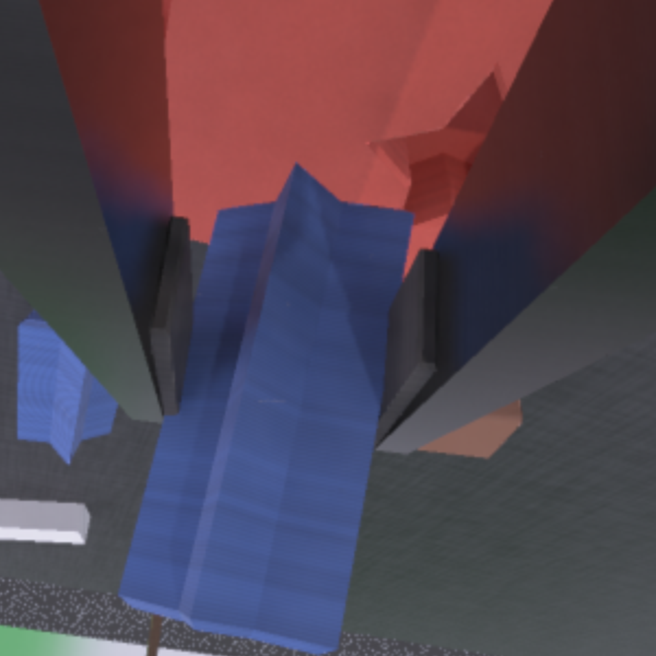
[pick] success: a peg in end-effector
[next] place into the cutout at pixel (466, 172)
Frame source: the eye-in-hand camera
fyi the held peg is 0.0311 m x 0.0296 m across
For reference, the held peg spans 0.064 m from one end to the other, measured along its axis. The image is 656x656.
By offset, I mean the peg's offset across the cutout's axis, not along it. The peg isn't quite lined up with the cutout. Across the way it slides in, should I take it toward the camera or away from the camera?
away

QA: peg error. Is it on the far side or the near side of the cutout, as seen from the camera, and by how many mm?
Near side, 10 mm

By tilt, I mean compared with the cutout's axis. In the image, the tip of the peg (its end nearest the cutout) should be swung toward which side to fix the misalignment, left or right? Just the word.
left

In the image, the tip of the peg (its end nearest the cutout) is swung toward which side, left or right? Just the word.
right

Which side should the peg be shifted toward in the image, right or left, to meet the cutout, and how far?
Right, 25 mm

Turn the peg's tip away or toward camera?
away

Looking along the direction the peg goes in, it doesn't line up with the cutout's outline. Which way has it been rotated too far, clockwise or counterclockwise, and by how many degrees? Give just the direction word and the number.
counterclockwise 11

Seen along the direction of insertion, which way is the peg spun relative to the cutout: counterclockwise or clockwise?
It's spun counterclockwise.
